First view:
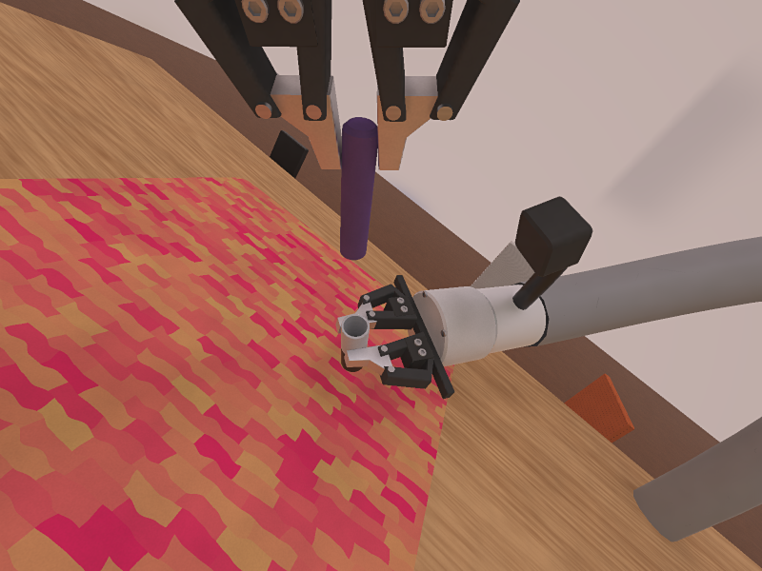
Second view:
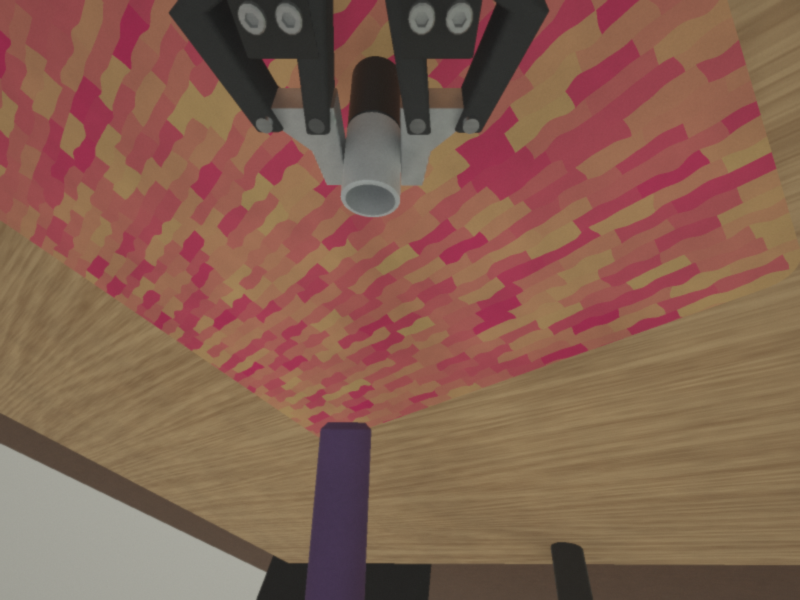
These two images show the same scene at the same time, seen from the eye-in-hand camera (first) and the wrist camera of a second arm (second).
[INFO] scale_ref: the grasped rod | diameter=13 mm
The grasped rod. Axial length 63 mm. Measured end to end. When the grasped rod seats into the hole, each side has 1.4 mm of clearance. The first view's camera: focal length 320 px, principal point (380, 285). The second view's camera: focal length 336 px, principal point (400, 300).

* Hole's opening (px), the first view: (355, 326)
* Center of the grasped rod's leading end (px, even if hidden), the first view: (352, 252)
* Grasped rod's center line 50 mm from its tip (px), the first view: (359, 159)
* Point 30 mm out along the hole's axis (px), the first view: (357, 299)
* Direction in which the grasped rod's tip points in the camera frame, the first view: [-0.11, 0.61, 0.78]
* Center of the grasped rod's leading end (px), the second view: (346, 422)
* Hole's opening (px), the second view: (370, 200)
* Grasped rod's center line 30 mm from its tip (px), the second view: (337, 563)
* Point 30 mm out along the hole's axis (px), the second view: (365, 289)
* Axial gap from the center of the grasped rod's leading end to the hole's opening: 66 mm
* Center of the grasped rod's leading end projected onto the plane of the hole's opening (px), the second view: (361, 206)
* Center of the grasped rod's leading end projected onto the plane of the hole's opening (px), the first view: (349, 322)

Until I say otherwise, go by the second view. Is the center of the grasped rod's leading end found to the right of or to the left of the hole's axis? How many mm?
Left, 3 mm

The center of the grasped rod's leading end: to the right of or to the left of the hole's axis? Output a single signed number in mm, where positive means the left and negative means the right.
+3

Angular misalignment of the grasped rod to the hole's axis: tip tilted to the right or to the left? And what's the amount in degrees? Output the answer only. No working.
Left, 0.1 degrees

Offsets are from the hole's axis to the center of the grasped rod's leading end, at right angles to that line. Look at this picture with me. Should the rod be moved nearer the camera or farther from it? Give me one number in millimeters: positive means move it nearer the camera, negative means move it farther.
+3 mm

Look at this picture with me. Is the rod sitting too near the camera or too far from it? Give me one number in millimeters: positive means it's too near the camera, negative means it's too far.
-3 mm

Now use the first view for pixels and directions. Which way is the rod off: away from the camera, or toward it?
away

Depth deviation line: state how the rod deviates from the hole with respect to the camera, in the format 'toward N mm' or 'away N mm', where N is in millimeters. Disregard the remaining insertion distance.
away 2 mm
